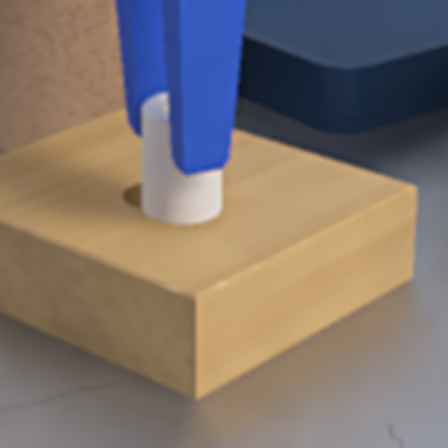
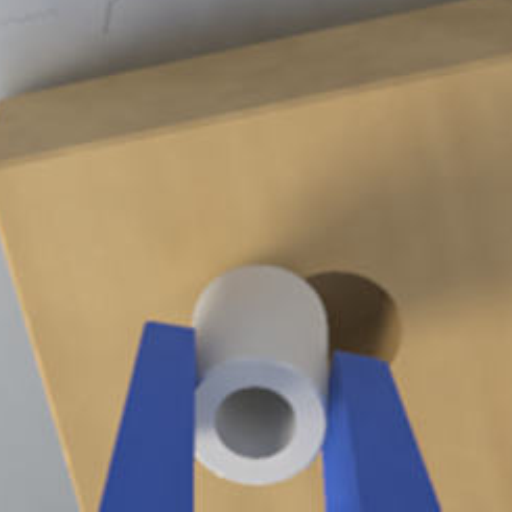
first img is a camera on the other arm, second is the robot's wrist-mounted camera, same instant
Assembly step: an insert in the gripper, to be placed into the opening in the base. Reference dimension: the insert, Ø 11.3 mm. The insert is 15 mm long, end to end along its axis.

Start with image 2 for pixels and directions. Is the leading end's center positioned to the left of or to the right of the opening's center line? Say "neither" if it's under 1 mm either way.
Left
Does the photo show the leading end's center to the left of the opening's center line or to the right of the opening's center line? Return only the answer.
Left
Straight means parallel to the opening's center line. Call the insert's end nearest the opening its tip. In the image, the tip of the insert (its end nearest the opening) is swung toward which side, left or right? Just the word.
right
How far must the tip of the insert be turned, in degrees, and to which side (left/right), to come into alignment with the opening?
2 degrees, left
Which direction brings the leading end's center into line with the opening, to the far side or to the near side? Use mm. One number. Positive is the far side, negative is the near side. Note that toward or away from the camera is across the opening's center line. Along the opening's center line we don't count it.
2
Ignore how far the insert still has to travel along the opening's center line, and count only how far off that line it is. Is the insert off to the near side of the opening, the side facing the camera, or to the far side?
near
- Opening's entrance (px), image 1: [161, 195]
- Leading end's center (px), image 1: [181, 206]
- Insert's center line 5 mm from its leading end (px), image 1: [181, 174]
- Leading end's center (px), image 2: [259, 325]
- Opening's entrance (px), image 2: [335, 332]
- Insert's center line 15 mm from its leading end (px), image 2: [255, 420]
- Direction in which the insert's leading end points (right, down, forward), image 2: [0.05, -0.32, 0.94]
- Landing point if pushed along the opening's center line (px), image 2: [259, 321]
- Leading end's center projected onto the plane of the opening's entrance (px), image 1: [181, 211]
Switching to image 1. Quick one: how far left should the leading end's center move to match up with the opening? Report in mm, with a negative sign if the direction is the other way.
3
